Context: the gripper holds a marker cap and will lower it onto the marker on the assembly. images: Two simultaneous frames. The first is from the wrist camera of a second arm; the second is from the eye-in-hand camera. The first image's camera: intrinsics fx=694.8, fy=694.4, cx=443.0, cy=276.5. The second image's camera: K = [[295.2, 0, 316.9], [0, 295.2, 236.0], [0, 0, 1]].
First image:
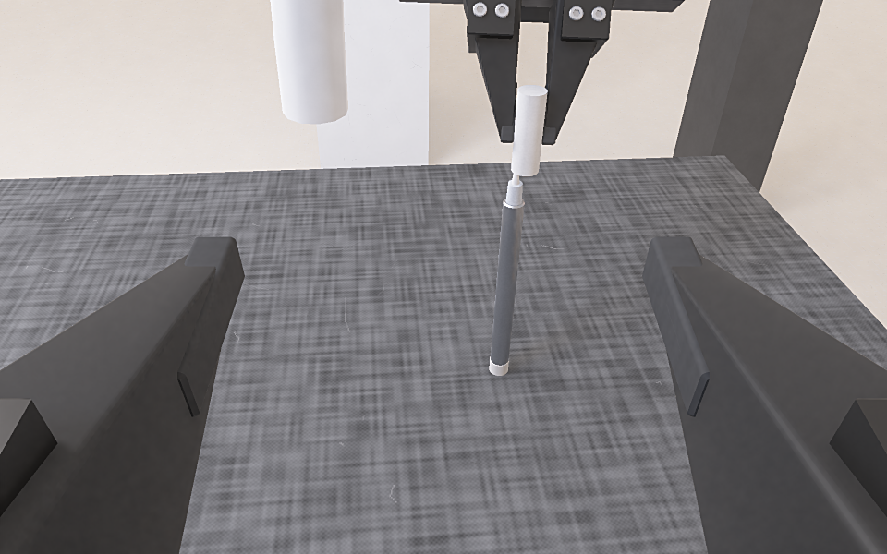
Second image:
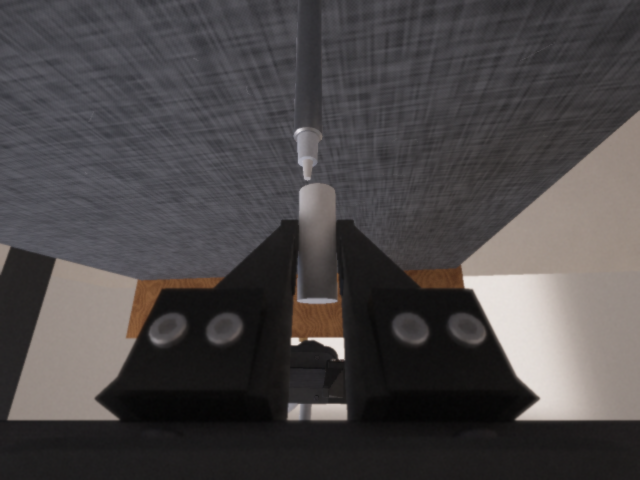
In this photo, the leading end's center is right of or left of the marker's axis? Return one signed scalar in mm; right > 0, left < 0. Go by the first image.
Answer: 3.3
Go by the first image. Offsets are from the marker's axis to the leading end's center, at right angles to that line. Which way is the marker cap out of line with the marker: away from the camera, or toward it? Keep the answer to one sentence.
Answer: It is out of line toward the camera.
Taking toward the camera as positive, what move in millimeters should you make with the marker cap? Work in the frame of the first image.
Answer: -3.7 mm
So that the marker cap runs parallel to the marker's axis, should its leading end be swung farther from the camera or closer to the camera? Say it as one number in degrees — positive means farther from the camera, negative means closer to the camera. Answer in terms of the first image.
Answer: 0
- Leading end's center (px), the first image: (524, 170)
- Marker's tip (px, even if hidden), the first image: (516, 170)
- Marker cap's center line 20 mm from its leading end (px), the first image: (529, 124)
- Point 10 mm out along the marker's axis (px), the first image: (518, 148)
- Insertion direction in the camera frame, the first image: [-0.02, 0.80, 0.60]
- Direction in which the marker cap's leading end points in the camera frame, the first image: [-0.02, 0.80, 0.60]
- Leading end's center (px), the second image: (317, 191)
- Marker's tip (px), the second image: (307, 178)
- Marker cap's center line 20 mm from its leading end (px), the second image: (317, 253)
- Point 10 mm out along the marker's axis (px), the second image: (307, 208)
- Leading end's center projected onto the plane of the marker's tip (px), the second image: (317, 185)
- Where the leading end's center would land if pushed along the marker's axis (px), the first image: (524, 175)
